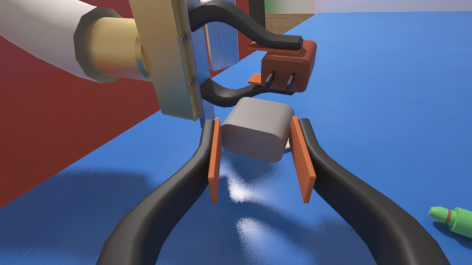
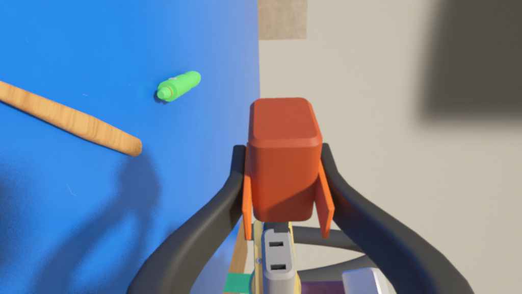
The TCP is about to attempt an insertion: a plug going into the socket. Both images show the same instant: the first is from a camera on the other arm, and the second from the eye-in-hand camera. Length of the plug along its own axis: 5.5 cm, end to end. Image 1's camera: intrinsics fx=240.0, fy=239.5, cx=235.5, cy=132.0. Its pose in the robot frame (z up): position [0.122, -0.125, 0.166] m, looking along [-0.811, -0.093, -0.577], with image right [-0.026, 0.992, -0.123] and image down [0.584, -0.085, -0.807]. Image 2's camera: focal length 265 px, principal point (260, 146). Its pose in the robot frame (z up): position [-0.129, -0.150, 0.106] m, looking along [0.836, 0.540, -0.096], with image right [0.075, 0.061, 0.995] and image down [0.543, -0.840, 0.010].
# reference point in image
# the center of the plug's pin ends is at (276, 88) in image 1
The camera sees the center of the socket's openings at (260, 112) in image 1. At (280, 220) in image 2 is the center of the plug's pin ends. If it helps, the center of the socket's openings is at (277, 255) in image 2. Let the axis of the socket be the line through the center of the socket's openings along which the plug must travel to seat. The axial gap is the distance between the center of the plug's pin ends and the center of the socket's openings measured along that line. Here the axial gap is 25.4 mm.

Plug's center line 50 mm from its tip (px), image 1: (293, 56)
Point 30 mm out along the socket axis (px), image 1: (275, 85)
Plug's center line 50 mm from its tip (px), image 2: (282, 128)
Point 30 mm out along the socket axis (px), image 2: (277, 217)
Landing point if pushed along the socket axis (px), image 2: (279, 251)
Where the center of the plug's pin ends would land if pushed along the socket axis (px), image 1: (264, 110)

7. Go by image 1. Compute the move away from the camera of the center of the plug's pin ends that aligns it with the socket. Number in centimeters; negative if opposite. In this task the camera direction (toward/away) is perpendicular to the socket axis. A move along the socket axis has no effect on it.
0.19

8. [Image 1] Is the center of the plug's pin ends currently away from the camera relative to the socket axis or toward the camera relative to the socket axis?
Toward

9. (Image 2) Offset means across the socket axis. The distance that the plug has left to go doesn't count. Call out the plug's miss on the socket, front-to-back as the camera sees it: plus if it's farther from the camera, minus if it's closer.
+2.2 mm

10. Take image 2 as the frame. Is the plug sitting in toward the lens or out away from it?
out
